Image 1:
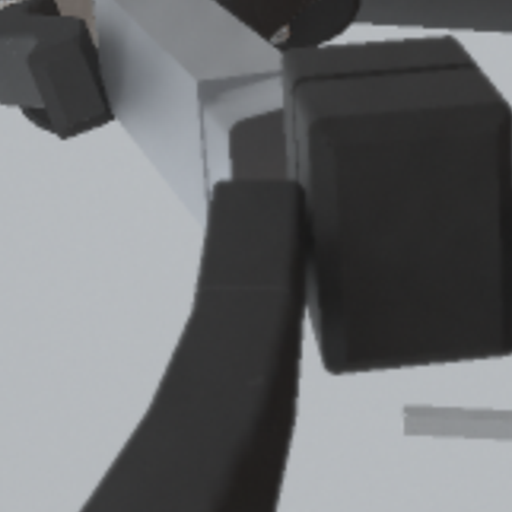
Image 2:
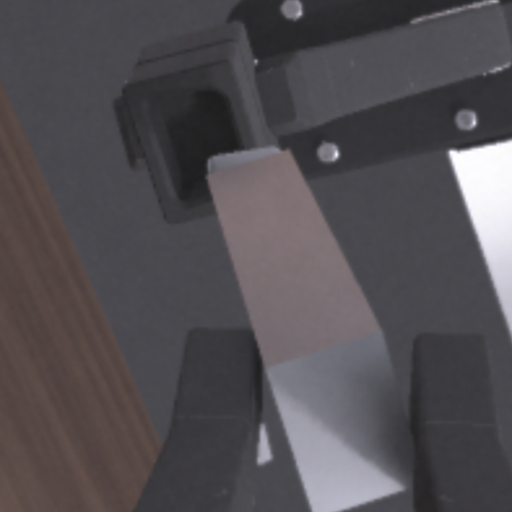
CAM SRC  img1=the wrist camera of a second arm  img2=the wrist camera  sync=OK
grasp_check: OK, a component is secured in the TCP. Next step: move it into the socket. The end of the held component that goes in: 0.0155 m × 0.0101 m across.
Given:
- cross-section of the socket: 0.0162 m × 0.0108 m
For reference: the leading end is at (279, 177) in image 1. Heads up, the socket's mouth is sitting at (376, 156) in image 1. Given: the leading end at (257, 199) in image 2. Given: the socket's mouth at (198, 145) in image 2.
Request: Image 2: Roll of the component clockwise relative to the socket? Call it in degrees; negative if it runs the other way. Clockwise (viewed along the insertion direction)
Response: 0

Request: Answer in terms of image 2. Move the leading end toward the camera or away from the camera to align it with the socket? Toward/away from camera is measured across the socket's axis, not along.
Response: toward

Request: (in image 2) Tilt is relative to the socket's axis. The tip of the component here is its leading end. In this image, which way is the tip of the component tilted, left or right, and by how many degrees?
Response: Left, 10 degrees

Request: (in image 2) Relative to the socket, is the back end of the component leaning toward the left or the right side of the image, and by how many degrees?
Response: Toward the right side, 10 degrees

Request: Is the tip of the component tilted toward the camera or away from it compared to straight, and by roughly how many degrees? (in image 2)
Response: Away from the camera, 5°

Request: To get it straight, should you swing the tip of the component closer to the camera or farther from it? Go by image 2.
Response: closer
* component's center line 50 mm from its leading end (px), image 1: (166, 64)
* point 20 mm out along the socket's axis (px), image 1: (347, 97)
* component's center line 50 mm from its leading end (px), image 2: (317, 351)
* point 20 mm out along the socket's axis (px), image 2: (182, 194)
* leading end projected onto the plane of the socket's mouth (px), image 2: (262, 167)
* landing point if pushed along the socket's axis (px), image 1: (292, 221)
